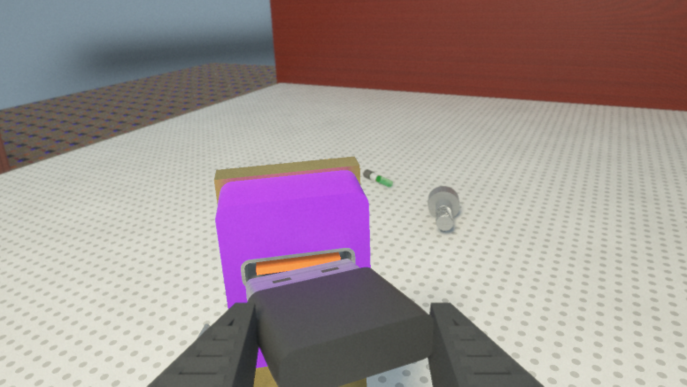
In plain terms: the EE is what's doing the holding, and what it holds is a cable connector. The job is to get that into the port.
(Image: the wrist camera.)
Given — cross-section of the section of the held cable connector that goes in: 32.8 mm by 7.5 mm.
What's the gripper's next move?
Tilt the cable connector's rear end 14 degrees left and 10 degrees farther from the camera, pivoting on its leading end. Turn it 2 degrees counterclockwise, as seen from its rear end. Then slide it straight in.
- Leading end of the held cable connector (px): (301, 280)
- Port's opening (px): (299, 267)
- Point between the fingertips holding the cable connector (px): (342, 324)
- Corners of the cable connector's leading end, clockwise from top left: (244, 279), (351, 257), (352, 280), (247, 304)
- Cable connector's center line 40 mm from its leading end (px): (358, 349)
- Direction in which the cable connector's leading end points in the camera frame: [-0.37, -0.11, 0.92]
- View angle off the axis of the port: 33 degrees
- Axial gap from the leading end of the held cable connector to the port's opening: 6.7 mm
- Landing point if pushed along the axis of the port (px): (299, 267)
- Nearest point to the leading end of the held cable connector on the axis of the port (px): (301, 280)
